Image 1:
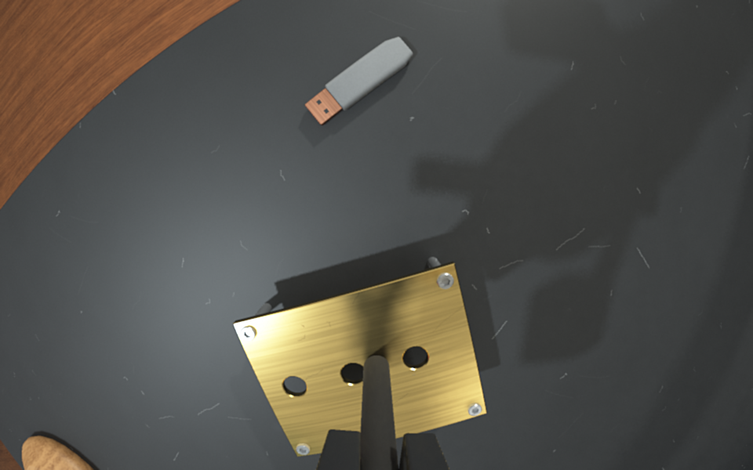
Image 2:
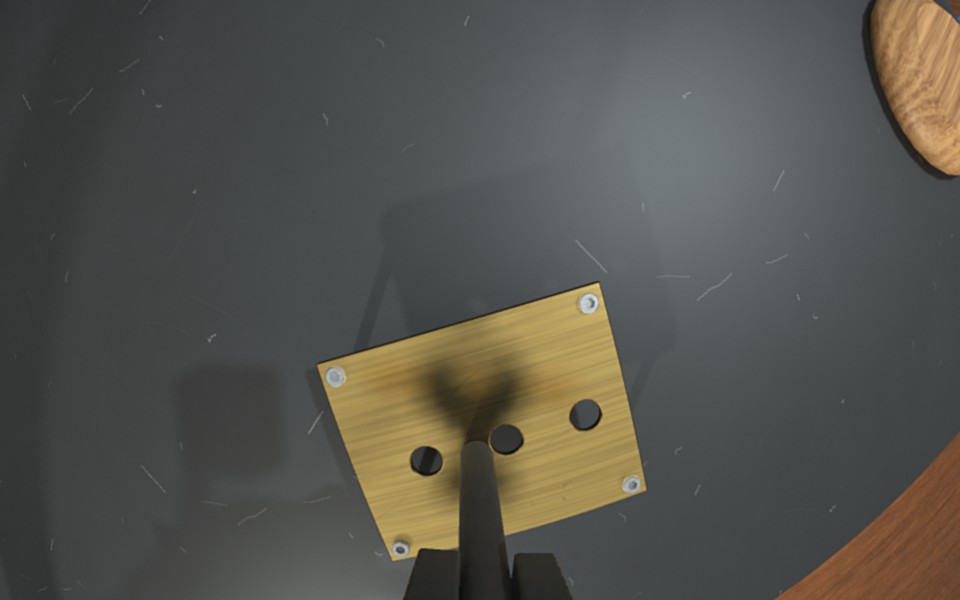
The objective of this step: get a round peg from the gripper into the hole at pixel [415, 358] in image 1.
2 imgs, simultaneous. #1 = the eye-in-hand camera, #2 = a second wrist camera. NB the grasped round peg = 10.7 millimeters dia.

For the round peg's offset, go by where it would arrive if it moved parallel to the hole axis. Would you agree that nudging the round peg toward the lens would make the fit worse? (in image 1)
No
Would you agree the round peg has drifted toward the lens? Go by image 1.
No
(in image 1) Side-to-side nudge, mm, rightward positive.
16.6 mm
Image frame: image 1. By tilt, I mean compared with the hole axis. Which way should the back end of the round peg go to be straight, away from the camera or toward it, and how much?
Away from the camera, 3 degrees.
